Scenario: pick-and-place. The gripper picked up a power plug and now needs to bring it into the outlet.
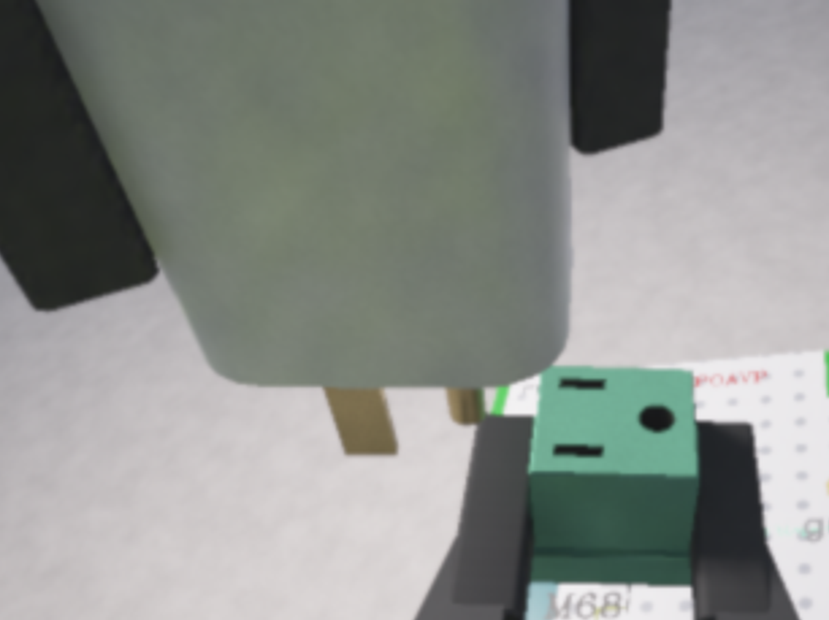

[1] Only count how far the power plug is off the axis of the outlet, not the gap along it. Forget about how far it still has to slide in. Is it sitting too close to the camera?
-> Yes

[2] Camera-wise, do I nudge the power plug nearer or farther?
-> farther

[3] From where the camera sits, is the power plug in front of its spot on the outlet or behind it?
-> in front

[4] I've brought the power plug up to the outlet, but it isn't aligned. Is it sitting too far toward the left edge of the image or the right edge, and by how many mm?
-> The left edge, 25.9 mm
